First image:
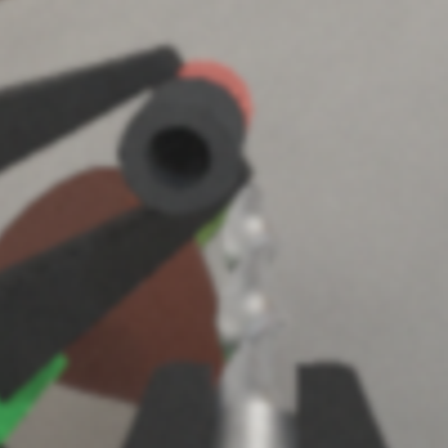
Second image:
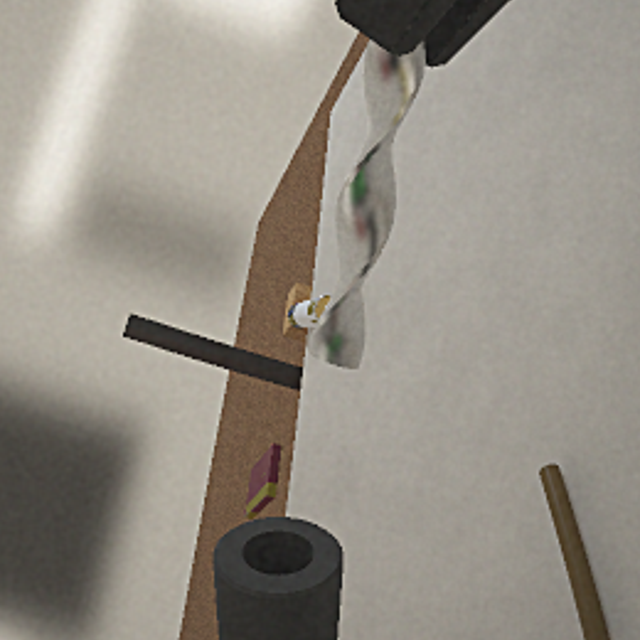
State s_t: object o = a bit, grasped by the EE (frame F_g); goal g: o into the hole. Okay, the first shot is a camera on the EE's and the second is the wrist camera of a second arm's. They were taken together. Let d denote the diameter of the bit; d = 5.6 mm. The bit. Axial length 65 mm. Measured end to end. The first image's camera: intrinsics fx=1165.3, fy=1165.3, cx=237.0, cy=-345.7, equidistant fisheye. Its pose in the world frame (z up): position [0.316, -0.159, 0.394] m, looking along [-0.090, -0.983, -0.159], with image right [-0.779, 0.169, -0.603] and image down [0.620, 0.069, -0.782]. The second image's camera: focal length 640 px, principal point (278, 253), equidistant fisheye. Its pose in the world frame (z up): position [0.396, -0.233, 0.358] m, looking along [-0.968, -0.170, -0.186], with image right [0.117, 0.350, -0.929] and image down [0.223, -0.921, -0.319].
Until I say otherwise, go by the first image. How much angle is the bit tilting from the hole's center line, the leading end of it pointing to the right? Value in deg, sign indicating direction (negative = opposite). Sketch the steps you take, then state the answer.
Leading end at (255, 210)
30 mm back along its center line: (254, 385)
If it were straight, that would be at (237, 320)
The difference has a component of 17.4 px to the right
At about 14.75 px/mm, that's 17.4 / 14.75 = 1.2 mm
Its back end leans asin(1.2 / 30) = 2° that way, so its leading end points to the left
Answer: -2

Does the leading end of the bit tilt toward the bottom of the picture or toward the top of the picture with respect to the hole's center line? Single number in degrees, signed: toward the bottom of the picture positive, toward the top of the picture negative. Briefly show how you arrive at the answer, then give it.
Leading end at (255, 210)
30 mm back along its center line: (254, 385)
If it were straight, that would be at (237, 320)
The difference has a component of 67.4 px toward the bottom of the picture
At about 12.87 px/mm, that's 67.4 / 12.87 = 5.2 mm
Its back end leans asin(5.2 / 30) = 10° that way, so its leading end points toward the top of the picture
Answer: -10

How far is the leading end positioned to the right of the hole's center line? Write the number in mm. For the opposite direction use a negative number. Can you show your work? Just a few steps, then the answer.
Leading end at (255, 210), hole at (177, 157)
Gap along the axis ≈ 18.7 mm
Pushed straight in, it lands at (262, 166)
Its miss has a component of 84.2 px to the right
Scale that way ≈ 9.26 px/mm
Offset = 84.2 / 9.26 = 9.1 mm
Answer: +9.1
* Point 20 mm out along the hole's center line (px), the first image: (155, 202)
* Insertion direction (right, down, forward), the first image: [0.05, 0.21, 0.98]
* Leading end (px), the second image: (333, 359)
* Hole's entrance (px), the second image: (278, 552)
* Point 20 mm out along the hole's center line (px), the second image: (278, 377)
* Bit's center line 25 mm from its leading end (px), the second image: (385, 109)
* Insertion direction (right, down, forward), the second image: [0.00, 0.97, 0.22]
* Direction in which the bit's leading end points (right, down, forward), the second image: [-0.17, 0.95, 0.28]
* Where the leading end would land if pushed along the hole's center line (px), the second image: (327, 511)

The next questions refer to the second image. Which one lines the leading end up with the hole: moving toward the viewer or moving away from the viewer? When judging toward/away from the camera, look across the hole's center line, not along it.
Toward

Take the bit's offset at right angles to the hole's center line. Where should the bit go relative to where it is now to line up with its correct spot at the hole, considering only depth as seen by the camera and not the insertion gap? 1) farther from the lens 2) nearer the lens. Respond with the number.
2

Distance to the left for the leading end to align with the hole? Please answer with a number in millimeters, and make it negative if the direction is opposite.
+5.2

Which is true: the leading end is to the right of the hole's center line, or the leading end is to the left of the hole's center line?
Right
